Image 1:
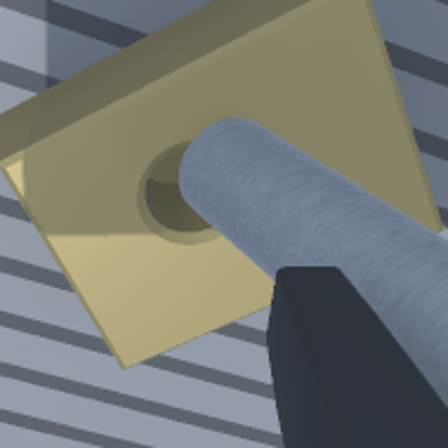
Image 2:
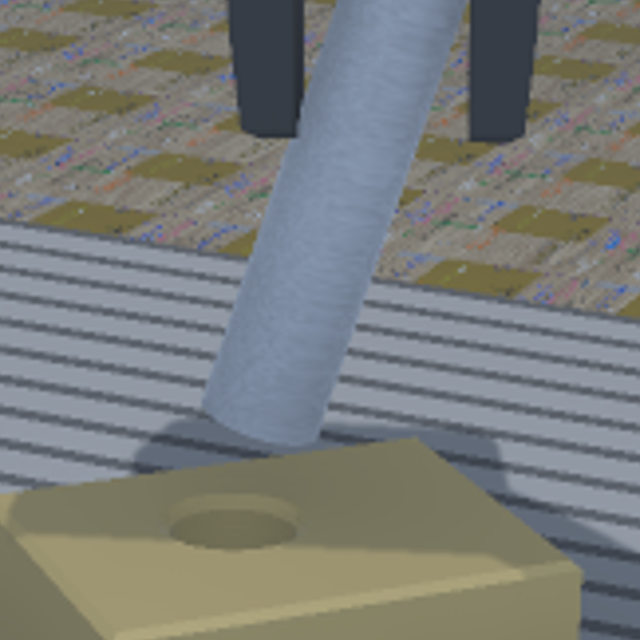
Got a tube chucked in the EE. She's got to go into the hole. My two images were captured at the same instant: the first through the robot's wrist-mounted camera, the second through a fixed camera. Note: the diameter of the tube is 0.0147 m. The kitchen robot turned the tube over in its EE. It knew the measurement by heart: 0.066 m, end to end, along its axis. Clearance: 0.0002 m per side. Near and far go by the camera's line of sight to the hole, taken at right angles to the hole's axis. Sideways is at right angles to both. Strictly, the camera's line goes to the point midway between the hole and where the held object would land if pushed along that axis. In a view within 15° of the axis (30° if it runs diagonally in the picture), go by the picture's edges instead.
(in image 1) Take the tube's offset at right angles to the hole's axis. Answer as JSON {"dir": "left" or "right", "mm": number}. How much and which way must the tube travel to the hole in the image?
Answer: {"dir": "left", "mm": 6}
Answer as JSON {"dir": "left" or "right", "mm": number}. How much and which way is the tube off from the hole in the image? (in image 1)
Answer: {"dir": "right", "mm": 6}
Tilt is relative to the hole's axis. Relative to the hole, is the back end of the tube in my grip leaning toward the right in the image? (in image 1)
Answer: Yes
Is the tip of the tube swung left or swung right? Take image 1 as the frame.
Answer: It's swung left.
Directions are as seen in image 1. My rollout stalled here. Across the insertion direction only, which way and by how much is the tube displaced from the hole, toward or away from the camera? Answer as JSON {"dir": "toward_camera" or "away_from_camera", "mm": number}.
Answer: {"dir": "toward_camera", "mm": 7}
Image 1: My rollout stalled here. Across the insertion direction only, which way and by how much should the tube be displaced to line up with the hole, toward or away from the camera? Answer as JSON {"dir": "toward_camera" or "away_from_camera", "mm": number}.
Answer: {"dir": "away_from_camera", "mm": 7}
